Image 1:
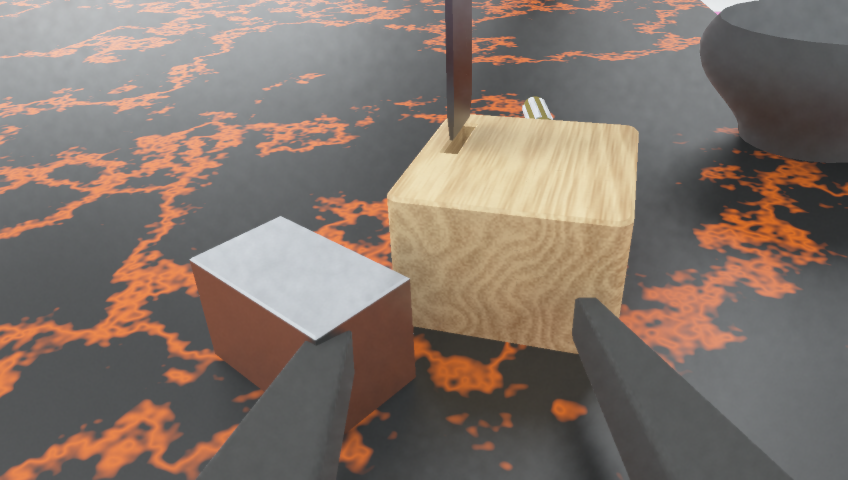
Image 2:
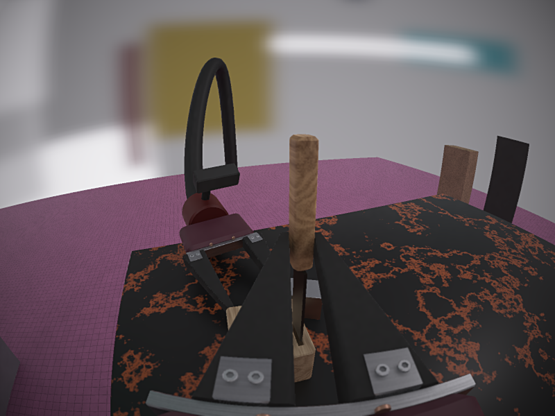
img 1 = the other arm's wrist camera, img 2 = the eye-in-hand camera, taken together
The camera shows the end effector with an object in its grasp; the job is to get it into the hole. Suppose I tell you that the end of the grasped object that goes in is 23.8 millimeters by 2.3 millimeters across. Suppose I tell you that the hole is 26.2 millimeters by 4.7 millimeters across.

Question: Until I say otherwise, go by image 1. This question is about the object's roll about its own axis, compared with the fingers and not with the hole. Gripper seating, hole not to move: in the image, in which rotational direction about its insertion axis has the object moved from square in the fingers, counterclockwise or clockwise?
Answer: Counterclockwise
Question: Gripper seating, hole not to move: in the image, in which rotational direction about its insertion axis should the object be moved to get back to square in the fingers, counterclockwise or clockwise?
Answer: Clockwise
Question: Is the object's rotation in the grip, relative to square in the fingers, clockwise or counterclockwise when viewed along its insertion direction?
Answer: Counterclockwise
